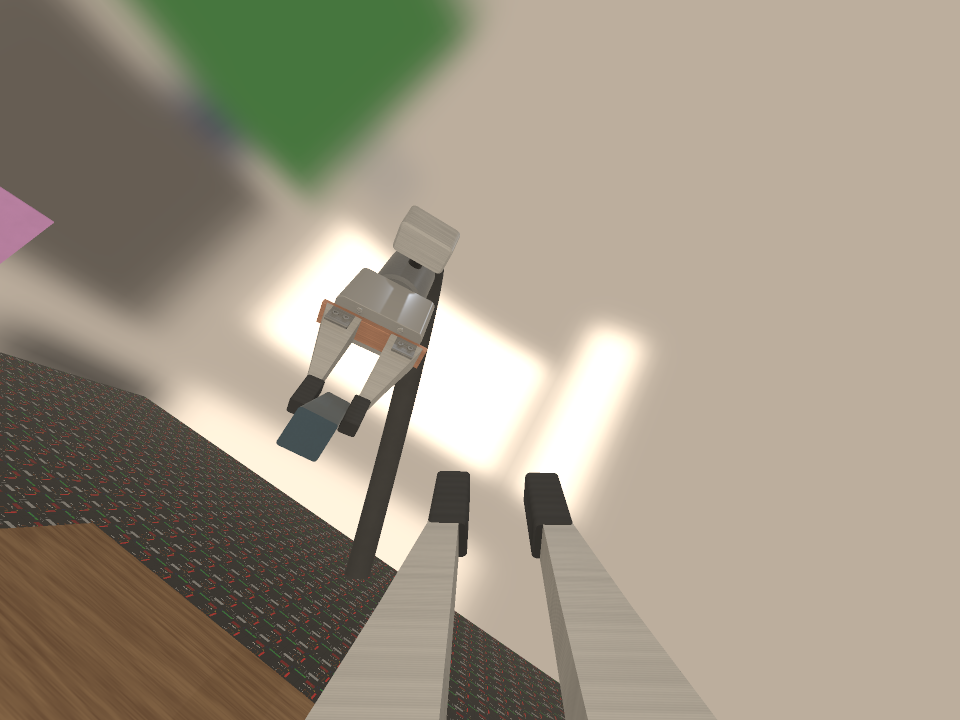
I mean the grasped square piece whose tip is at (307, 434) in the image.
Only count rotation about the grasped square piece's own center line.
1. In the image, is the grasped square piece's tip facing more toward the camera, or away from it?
toward
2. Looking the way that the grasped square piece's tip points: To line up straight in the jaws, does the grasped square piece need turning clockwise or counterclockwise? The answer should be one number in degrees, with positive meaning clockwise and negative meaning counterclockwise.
5
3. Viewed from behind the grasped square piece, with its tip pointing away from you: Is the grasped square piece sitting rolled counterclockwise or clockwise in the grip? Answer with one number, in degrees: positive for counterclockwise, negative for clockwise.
5
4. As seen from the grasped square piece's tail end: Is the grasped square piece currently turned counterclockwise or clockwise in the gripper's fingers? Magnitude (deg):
5° counterclockwise
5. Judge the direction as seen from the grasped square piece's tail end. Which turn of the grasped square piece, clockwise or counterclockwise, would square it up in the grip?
clockwise
